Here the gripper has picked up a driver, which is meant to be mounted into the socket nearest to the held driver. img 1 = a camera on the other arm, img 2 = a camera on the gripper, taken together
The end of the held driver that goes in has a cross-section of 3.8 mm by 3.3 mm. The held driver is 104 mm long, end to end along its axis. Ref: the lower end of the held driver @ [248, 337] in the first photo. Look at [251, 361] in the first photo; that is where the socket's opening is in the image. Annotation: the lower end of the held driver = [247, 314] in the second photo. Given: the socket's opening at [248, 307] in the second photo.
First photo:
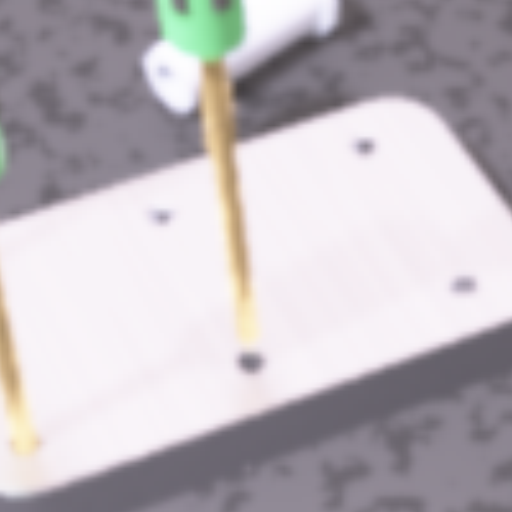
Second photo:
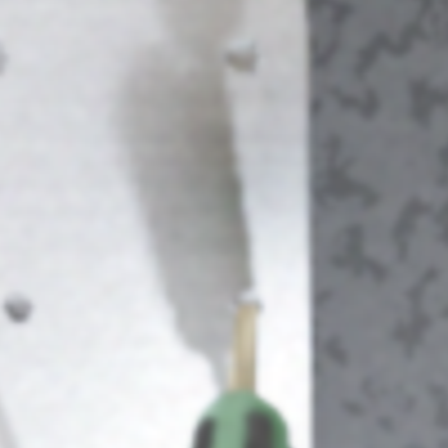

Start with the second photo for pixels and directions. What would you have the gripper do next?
It's lined up and straight, so push it straight in.
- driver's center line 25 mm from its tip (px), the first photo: [232, 214]
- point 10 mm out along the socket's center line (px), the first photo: [245, 313]
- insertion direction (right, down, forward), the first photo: [0.01, 0.65, 0.76]
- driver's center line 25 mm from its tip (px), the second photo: [245, 357]
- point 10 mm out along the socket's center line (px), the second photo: [246, 321]
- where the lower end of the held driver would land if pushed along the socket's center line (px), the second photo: [248, 307]
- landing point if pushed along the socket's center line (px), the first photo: [251, 361]

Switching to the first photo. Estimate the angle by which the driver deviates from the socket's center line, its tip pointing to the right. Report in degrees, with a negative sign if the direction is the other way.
0.9

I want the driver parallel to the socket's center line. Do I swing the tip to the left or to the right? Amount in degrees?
0.9° left
